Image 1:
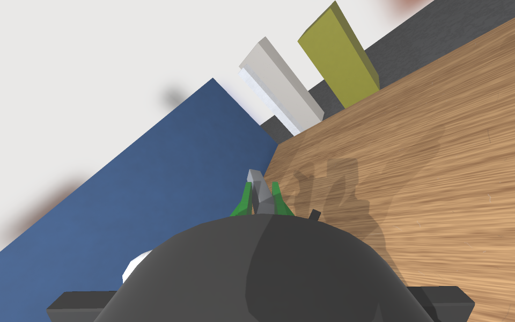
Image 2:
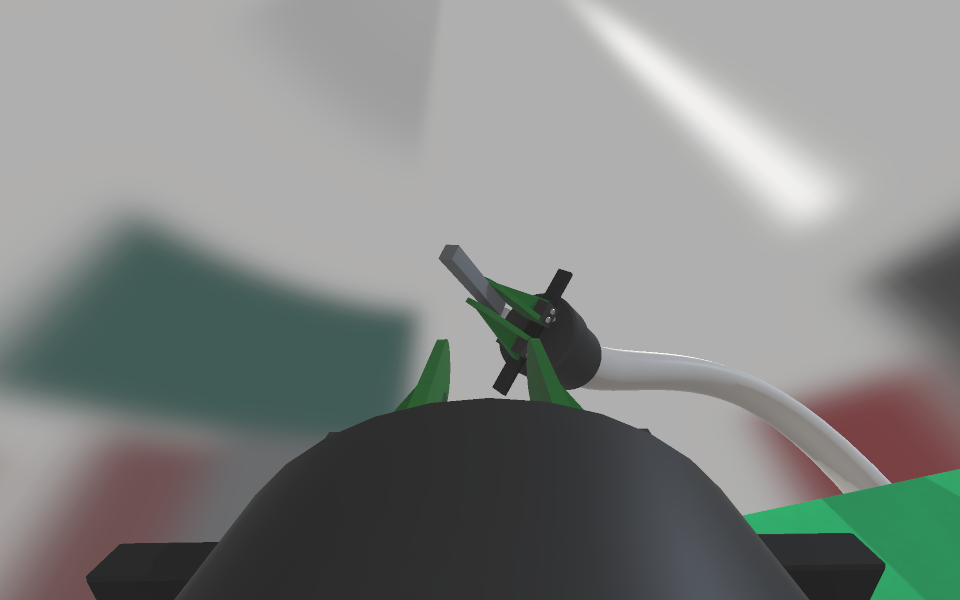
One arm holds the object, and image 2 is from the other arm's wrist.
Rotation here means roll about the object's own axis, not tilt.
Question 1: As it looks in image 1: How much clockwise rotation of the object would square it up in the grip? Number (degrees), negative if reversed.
-15.0

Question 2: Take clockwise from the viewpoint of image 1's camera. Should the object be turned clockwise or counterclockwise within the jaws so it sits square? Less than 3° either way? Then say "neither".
counterclockwise

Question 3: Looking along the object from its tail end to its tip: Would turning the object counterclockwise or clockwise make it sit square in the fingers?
counterclockwise
